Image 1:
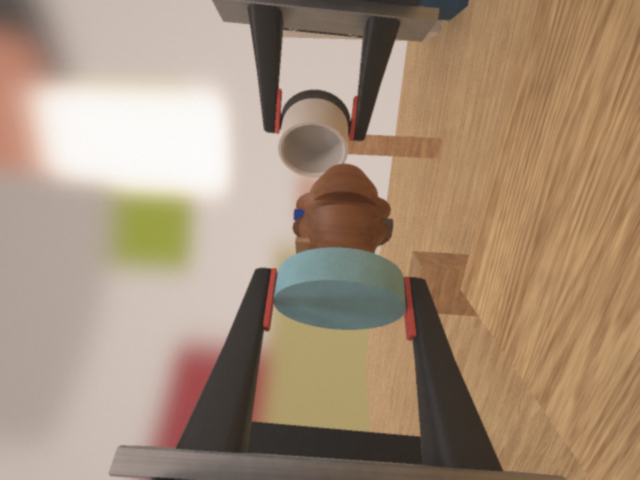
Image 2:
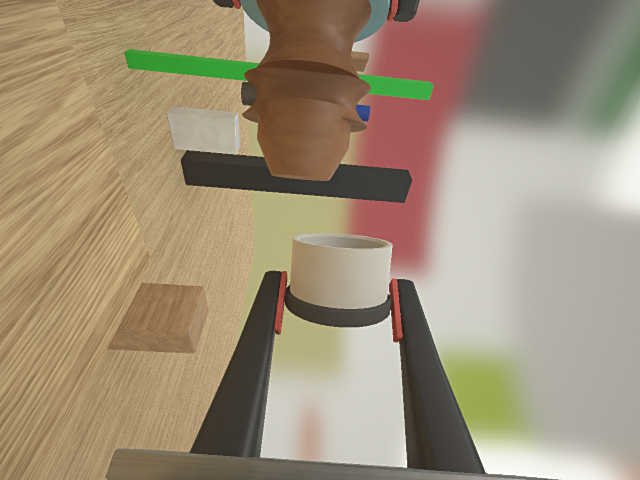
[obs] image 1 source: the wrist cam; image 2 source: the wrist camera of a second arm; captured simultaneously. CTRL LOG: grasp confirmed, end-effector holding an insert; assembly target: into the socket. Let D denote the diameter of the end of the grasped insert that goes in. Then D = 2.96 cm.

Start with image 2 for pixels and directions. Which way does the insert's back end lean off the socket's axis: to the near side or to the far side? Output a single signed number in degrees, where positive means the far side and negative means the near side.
1
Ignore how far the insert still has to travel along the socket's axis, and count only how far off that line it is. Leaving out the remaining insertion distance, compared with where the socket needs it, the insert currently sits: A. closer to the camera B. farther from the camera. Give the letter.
A
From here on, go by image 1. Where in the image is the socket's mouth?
(312, 152)
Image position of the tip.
(344, 179)
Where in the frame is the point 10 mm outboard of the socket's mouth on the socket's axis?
(311, 166)
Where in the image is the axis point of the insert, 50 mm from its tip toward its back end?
(339, 279)
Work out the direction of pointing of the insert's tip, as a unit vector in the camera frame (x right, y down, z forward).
[0.08, -0.84, 0.54]
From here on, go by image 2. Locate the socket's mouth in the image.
(341, 240)
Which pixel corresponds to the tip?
(300, 177)
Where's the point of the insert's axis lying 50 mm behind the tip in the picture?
(313, 12)
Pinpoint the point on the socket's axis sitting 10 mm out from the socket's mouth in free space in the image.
(344, 211)
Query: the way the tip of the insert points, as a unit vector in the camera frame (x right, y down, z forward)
[-0.09, 0.99, 0.14]
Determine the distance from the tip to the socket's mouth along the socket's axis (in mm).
20.2 mm
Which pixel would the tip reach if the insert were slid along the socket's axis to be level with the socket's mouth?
(297, 238)
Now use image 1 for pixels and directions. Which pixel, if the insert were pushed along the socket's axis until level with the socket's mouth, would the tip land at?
(344, 149)
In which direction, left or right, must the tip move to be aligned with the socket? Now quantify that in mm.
Left, 15.5 mm
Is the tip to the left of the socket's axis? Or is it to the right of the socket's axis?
Right
